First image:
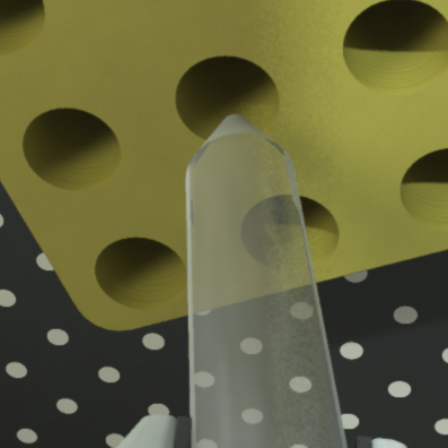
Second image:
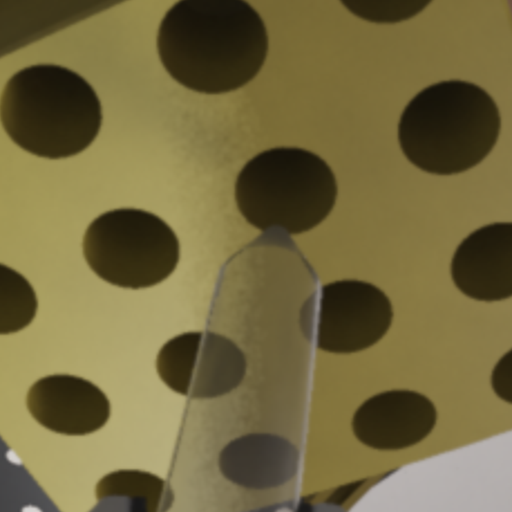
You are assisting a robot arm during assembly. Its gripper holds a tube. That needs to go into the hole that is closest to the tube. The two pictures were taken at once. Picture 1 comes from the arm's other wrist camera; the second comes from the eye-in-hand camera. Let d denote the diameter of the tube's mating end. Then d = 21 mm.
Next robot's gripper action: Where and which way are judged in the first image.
Swing the tube's rear end 6.3° left, pivoting on its tip. Move the tube 2.2 mm left and 2.9 mm to the far side. Then slide it straight in.
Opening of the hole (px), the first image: (227, 101)
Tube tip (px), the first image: (234, 124)
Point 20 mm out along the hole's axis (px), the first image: (221, 153)
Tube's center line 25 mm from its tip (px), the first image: (242, 198)
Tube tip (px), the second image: (276, 235)
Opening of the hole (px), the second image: (285, 192)
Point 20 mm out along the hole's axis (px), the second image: (288, 242)
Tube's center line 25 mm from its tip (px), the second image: (264, 307)
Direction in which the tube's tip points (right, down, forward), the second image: [0.21, -0.45, 0.87]
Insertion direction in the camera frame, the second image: [0.10, -0.45, 0.89]
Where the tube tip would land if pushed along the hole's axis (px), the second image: (275, 202)
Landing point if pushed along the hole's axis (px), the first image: (237, 91)

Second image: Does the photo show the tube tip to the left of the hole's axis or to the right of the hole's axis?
Left

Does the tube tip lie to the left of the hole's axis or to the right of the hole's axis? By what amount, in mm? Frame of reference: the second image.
2.5 mm left
